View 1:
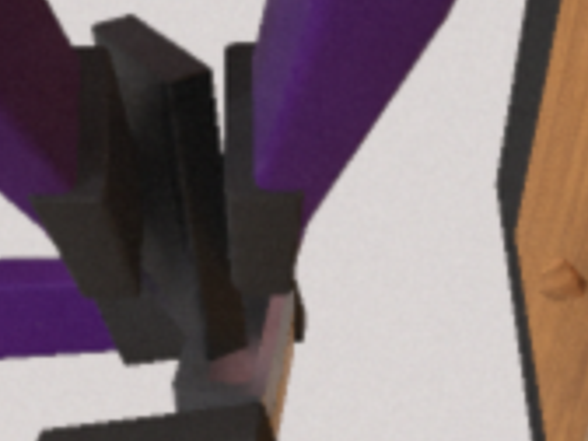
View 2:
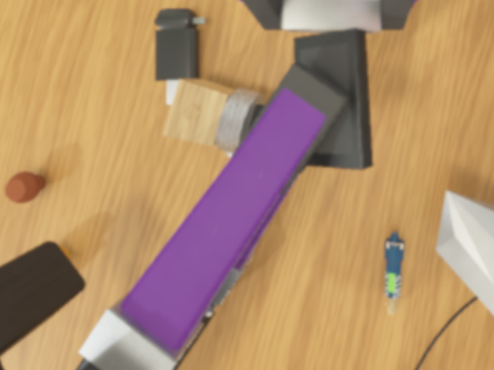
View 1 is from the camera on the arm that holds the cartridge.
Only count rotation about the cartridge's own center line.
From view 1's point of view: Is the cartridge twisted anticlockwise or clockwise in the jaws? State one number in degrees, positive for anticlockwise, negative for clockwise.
+27

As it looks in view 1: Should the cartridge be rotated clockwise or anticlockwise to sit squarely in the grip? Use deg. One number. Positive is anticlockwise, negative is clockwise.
-27
